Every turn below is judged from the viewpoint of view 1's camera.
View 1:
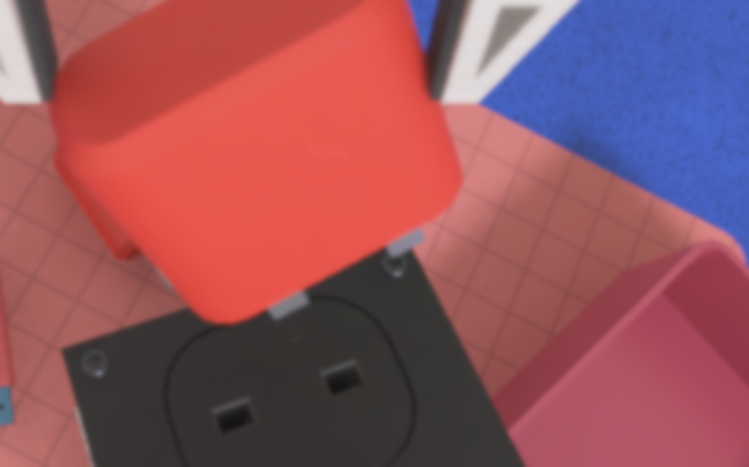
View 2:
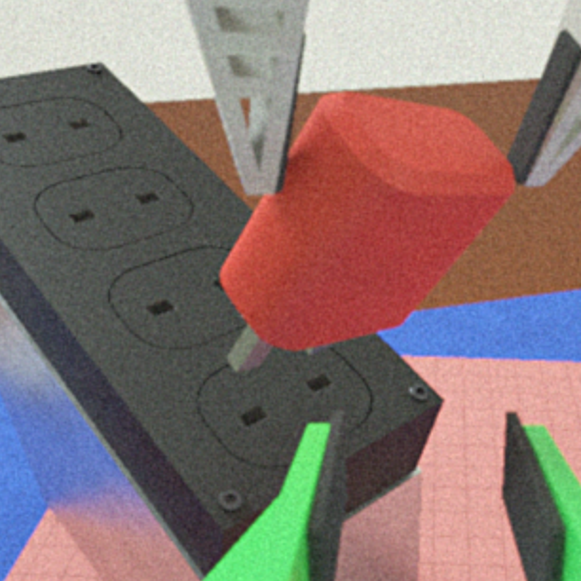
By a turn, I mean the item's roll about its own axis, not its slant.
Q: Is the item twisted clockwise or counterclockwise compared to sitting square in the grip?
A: Counterclockwise

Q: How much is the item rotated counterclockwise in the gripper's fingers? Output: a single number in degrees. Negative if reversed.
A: 20.3
